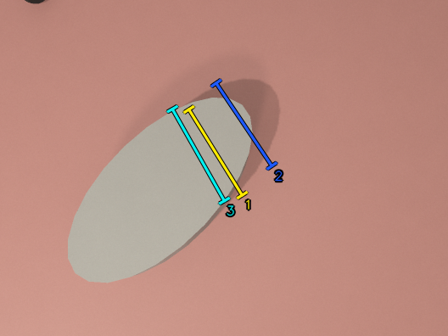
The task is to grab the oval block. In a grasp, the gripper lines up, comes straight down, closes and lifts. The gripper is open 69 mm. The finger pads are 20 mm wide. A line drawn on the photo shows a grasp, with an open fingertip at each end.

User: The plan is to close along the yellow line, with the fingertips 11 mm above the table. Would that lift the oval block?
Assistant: Yes.
